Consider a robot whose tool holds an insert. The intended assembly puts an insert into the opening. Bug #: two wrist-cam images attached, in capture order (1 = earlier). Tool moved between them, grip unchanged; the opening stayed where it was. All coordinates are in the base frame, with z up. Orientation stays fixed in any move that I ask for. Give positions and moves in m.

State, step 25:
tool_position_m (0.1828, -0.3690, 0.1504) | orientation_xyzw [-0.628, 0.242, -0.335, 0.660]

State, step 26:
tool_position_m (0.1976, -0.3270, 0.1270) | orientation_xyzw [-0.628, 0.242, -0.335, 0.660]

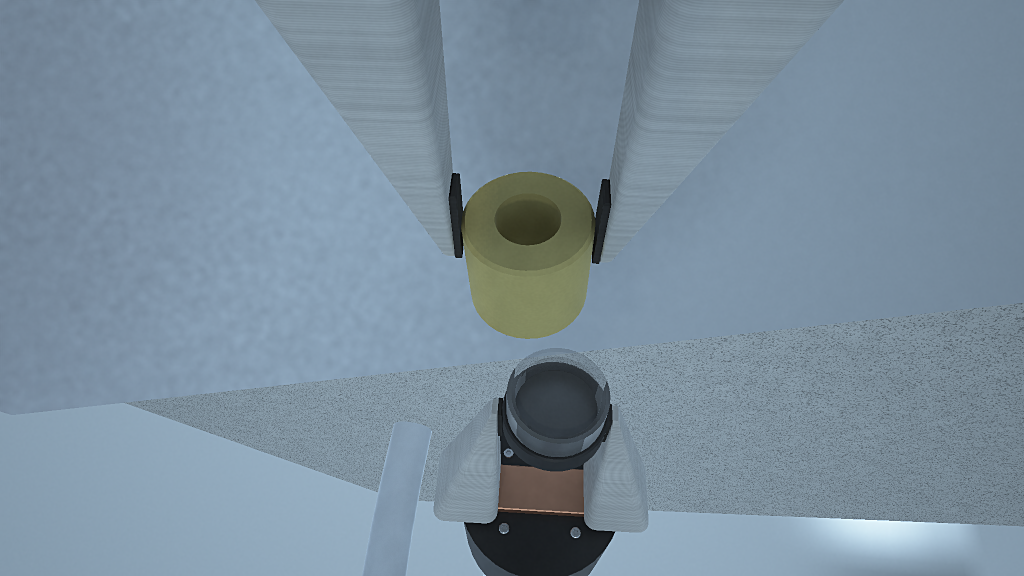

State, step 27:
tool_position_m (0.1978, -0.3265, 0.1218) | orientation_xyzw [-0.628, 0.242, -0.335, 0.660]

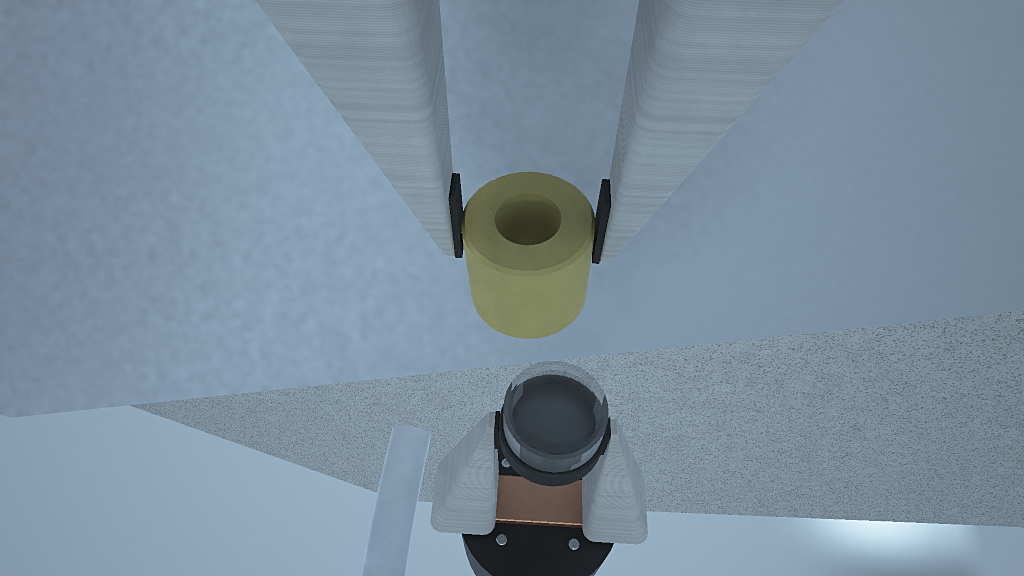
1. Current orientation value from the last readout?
[-0.628, 0.242, -0.335, 0.660]
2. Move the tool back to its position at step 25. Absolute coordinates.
(0.1828, -0.3690, 0.1504)
